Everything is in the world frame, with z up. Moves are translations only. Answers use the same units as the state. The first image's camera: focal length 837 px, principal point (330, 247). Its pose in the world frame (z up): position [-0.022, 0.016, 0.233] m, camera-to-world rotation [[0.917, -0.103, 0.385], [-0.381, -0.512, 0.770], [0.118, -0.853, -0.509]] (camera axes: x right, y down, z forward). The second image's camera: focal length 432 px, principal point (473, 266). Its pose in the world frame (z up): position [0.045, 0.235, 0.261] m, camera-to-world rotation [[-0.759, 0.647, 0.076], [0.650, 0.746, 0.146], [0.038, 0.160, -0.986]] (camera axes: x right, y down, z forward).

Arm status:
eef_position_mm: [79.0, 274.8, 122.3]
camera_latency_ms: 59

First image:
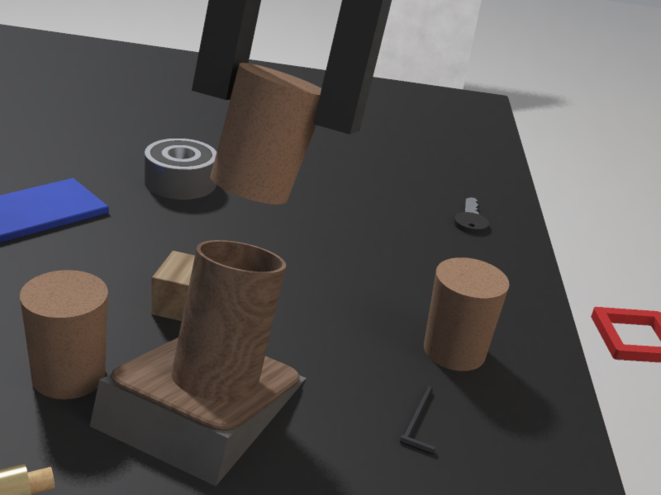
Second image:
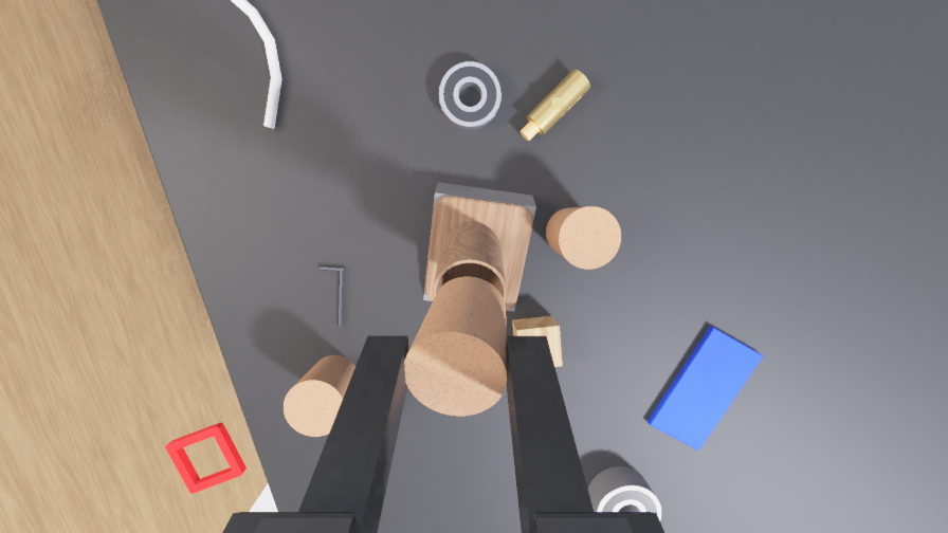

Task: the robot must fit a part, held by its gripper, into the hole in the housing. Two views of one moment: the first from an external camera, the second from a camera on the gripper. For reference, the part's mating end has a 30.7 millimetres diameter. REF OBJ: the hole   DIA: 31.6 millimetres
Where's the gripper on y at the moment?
274.8
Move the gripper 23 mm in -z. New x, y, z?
[79.0, 274.8, 99.3]
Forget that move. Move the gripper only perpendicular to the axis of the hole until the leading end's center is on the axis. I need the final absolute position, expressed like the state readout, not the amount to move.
[84.2, 280.8, 120.1]
